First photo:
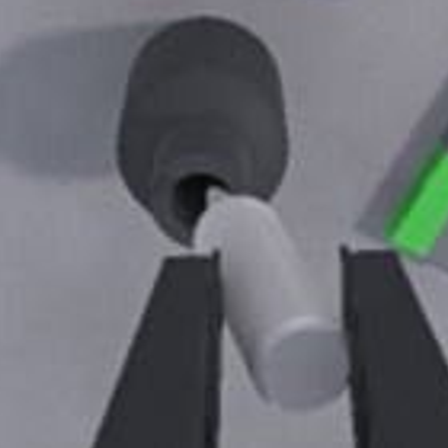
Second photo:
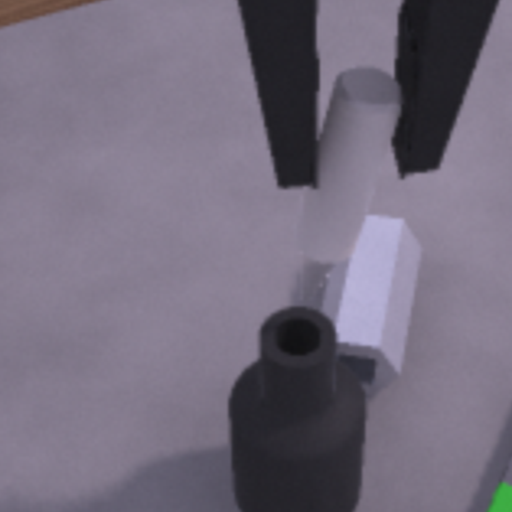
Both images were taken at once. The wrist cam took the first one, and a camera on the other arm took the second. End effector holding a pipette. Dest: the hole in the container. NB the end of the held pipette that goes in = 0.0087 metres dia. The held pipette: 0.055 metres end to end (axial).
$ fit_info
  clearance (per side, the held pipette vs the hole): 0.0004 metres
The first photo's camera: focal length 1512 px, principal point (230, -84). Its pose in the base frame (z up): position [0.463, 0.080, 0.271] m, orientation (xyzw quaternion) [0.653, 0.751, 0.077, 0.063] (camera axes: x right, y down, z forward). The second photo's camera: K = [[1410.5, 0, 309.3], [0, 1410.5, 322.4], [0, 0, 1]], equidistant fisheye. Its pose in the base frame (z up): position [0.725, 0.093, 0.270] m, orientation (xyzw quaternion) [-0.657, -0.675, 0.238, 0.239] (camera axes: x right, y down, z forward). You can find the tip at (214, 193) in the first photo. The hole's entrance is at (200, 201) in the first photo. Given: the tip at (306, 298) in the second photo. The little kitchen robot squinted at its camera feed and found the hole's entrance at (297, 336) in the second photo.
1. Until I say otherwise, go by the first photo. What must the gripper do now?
Swing the pipette's rear end 11° left, pivoting on its tip. Shift the pipette 2 mm left and 4 mm away from the camera. Then guide it straight in.
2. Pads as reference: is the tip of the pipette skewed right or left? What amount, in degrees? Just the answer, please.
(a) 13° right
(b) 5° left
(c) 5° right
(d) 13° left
d
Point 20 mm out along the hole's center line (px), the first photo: (198, 256)
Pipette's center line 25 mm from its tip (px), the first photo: (250, 262)
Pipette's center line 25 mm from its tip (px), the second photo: (333, 208)
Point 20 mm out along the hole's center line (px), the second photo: (298, 269)
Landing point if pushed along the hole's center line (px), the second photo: (306, 320)
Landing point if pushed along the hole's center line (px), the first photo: (214, 176)
